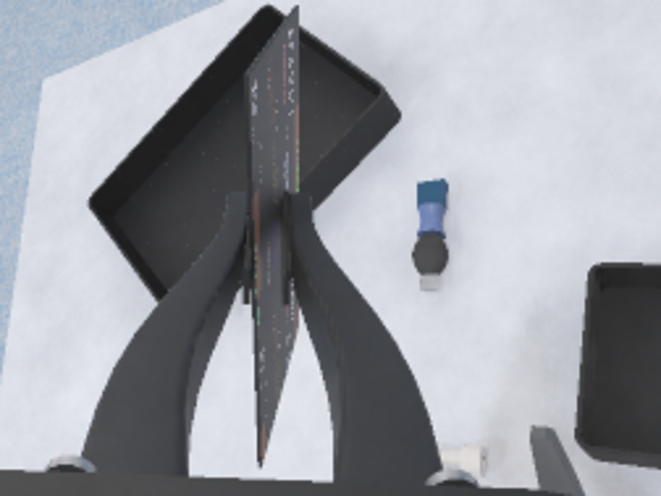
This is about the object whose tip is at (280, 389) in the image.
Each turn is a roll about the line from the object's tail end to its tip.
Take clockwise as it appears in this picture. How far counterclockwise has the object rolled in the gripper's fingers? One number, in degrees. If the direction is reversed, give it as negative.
-9.6

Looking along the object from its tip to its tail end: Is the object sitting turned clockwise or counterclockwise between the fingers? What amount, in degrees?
9.6° counterclockwise

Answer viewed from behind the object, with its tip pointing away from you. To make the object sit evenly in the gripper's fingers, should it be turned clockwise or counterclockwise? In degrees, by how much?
9.6° counterclockwise
